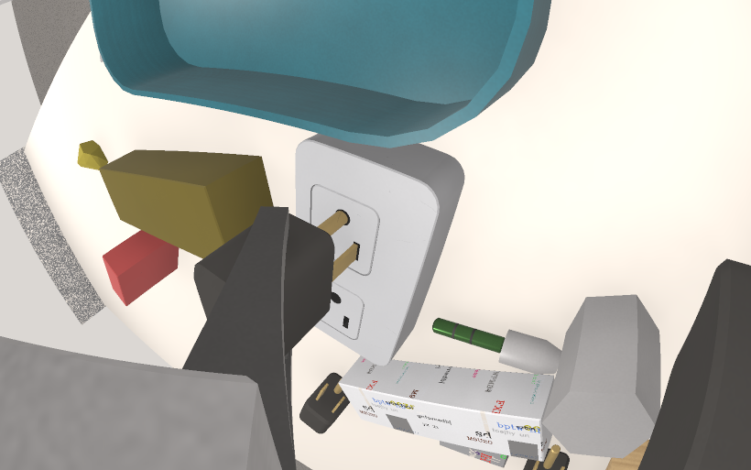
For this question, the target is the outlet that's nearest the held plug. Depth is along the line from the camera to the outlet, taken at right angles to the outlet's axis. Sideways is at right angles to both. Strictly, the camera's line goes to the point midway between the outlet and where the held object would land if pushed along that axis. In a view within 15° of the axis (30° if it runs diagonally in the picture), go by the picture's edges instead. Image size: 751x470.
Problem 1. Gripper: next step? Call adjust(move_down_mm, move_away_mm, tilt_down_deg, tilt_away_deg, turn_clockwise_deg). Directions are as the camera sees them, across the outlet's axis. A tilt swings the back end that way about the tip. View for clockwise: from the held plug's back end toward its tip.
adjust(0.2, 0.3, 0, 0, 0)
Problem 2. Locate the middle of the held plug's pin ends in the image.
(341, 231)
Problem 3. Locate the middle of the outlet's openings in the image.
(341, 231)
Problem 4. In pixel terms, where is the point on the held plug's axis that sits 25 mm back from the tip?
(291, 272)
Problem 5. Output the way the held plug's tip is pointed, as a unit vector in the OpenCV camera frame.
[0.60, -0.55, 0.58]
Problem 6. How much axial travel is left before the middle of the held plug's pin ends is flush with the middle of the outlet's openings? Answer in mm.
0.2 mm
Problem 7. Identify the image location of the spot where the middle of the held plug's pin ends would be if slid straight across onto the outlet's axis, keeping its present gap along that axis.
(340, 231)
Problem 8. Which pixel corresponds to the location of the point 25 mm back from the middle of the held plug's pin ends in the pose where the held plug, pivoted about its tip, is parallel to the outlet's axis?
(291, 273)
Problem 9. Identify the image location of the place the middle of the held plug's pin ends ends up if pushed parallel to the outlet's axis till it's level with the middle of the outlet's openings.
(341, 230)
